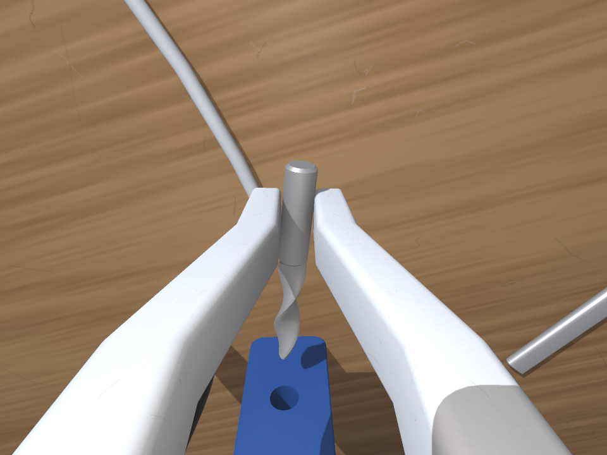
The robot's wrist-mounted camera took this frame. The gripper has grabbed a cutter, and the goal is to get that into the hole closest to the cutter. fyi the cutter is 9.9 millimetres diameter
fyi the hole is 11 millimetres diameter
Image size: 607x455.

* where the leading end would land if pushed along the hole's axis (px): [285, 375]
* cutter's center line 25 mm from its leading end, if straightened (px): [281, 297]
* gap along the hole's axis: 13.8 mm
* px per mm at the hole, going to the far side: 2.2
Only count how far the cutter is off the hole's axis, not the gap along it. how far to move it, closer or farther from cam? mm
closer, 10.5 mm
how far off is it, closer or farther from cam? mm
farther, 10.5 mm
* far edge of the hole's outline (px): [283, 385]
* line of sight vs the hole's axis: 39°
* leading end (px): [284, 349]
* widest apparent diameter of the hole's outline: 29 px
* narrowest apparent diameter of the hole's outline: 24 px
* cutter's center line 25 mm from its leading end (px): [289, 298]
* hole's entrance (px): [284, 397]
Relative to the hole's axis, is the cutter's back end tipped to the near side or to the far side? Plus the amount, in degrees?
near side, 1°
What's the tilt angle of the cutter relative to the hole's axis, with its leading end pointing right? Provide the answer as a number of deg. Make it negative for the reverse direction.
-6
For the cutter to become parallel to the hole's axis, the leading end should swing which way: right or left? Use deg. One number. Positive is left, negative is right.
-6
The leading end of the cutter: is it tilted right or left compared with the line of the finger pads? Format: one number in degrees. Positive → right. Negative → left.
-4
